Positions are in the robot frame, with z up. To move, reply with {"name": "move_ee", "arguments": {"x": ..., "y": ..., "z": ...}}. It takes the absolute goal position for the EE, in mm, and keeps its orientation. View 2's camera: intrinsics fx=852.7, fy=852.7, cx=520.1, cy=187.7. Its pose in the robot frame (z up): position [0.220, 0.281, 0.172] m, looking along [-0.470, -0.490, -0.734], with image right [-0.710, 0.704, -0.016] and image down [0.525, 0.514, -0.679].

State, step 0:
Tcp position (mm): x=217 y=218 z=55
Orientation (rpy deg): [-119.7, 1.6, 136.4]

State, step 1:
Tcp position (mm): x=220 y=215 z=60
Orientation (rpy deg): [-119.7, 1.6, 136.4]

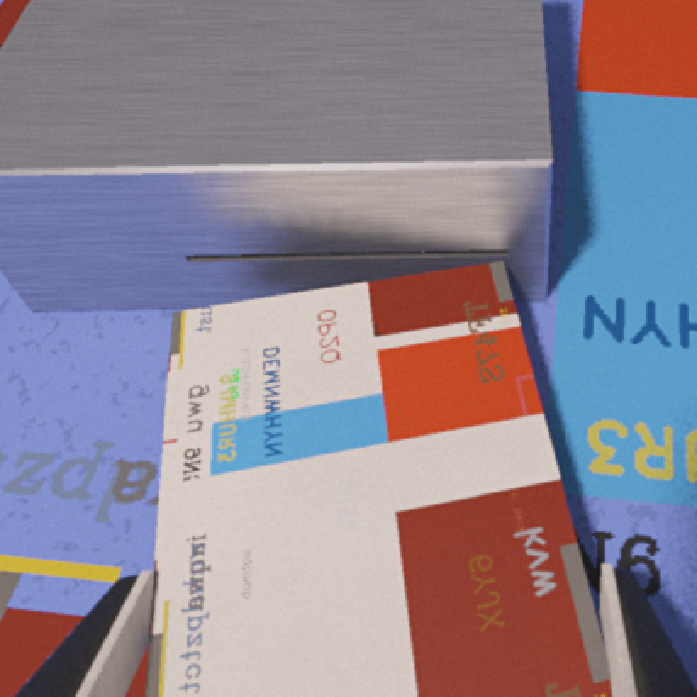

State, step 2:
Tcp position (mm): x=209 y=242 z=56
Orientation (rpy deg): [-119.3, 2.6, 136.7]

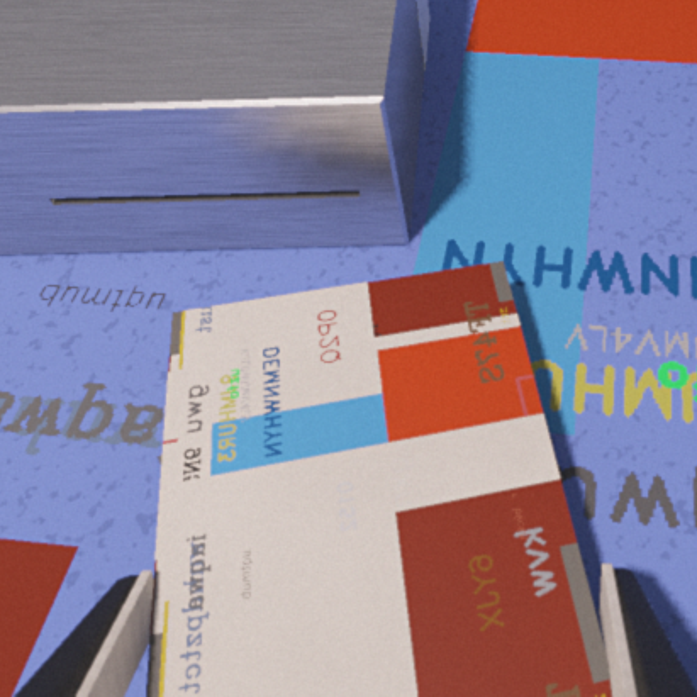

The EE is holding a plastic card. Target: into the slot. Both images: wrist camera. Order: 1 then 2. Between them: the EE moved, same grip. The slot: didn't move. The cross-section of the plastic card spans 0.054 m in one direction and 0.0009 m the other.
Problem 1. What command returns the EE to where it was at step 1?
{"name": "move_ee", "arguments": {"x": 220, "y": 215, "z": 60}}
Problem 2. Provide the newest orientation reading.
[-119.3, 2.6, 136.7]
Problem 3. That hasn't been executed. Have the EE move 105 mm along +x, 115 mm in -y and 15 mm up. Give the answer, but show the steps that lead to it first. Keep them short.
Now at x=209 y=242 z=56
Move by x=105 y=-115 z=15
x: 209 + 105 = 314
y: 242 - 115 = 127
z: 56 + 15 = 71
=> {"name": "move_ee", "arguments": {"x": 314, "y": 127, "z": 71}}
